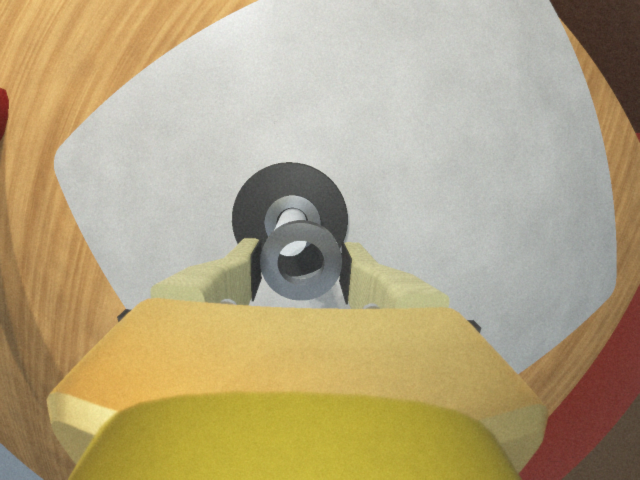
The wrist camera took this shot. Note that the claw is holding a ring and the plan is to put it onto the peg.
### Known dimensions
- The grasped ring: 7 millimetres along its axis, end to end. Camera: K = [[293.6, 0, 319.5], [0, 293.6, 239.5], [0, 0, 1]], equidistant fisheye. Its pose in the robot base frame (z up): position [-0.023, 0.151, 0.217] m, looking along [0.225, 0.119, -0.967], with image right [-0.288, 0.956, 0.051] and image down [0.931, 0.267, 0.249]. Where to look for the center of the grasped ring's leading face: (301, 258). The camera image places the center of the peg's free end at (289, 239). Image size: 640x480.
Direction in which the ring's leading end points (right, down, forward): [-0.05, -0.25, 0.97]

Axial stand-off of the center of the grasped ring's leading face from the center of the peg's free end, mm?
Can't tell exactly when looking along the axis: about 12 to 28 mm. A side view would help.
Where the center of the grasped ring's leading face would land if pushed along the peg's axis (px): (301, 249)
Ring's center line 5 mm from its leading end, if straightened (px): (301, 261)

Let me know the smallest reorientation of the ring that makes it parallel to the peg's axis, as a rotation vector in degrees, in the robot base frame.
[0, 0, 0]

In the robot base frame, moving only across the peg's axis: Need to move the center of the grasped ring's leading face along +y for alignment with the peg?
No

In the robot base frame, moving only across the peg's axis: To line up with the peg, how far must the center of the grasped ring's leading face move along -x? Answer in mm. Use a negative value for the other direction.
+3

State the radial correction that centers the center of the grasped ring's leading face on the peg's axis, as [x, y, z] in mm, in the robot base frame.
[-3.3, -7.6, 0.0]

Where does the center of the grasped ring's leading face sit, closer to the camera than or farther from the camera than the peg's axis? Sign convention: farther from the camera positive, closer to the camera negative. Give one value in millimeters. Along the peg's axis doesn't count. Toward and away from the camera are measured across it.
+4

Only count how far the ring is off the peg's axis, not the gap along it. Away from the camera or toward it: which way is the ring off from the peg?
away

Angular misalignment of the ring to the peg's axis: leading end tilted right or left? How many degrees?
0°

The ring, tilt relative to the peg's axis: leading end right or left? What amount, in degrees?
0°

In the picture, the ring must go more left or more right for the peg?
More left

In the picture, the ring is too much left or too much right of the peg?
Too much right
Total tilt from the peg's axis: 0°
